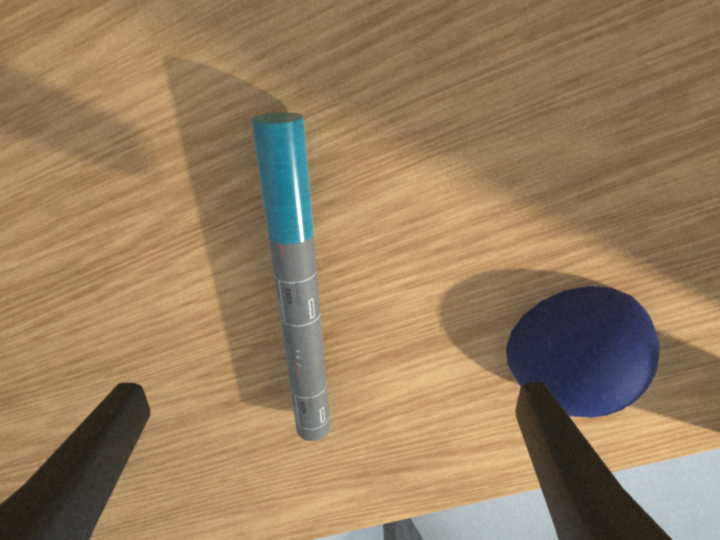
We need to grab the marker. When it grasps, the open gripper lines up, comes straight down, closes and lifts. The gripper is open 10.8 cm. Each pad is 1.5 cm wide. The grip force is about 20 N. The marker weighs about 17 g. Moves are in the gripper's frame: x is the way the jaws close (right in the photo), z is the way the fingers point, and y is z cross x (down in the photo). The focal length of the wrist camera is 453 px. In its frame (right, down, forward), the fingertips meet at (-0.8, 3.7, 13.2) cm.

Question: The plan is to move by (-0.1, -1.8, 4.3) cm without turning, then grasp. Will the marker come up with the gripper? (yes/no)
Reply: no
